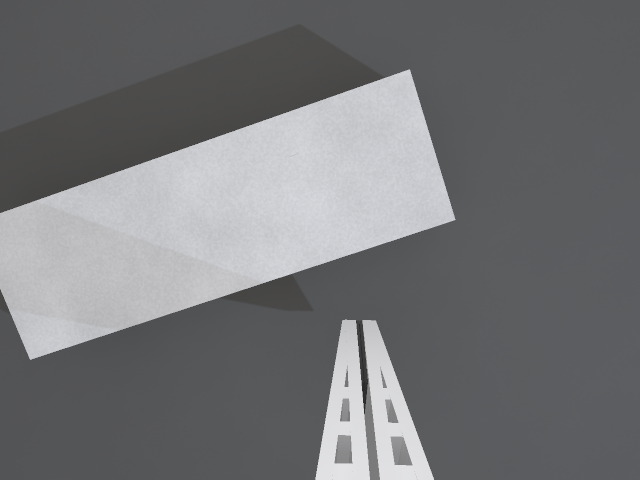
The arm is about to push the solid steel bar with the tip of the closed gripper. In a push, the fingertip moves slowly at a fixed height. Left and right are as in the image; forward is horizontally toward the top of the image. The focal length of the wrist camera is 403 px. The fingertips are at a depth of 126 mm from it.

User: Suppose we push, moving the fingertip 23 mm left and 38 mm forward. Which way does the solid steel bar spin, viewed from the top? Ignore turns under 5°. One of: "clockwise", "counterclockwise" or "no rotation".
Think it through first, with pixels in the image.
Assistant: The push goes from (357, 335) to (281, 214).
In the image, it goes mostly up.
The center of mass is at (218, 219). Projected to the push's height, it's at (214, 220).
The push's line passes right of the center of mass.
Pushing up, right of the center of mass, turns it counterclockwise.
Answer: counterclockwise

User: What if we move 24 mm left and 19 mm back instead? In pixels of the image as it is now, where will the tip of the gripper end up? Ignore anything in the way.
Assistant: (283, 393)

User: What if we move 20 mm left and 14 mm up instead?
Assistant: (290, 352)
